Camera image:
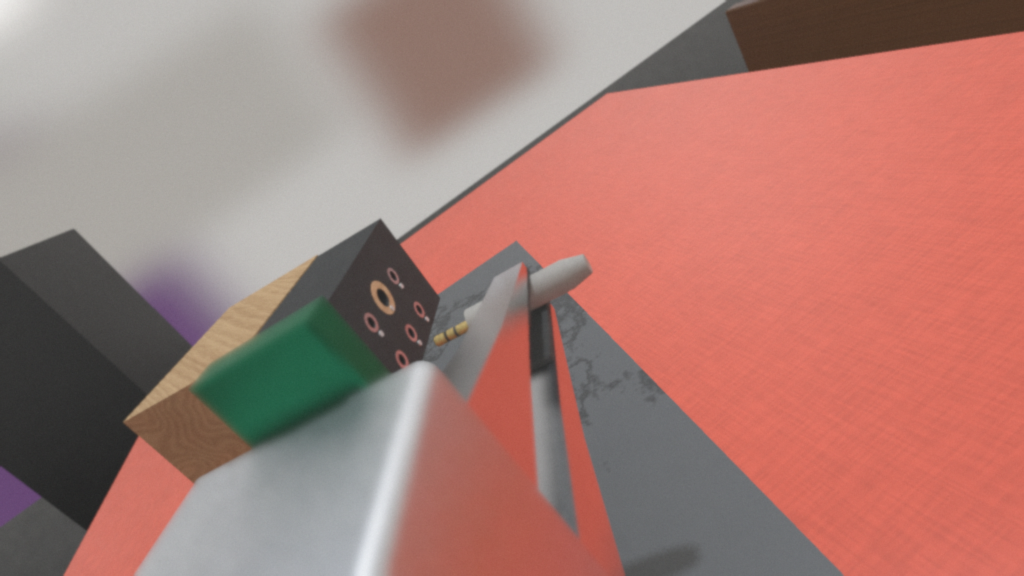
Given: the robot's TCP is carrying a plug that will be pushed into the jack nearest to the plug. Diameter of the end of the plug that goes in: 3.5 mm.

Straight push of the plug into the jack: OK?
Yes. It's lined up and straight, so slide it straight in.
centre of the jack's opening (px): (402, 359)
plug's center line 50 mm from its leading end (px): (574, 270)
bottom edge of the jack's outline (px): (405, 365)
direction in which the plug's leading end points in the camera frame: [-0.85, 0.45, 0.26]
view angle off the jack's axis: 62 deg
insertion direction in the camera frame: [-0.85, 0.45, 0.26]
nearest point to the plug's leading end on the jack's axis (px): (435, 342)
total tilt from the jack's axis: 0 deg
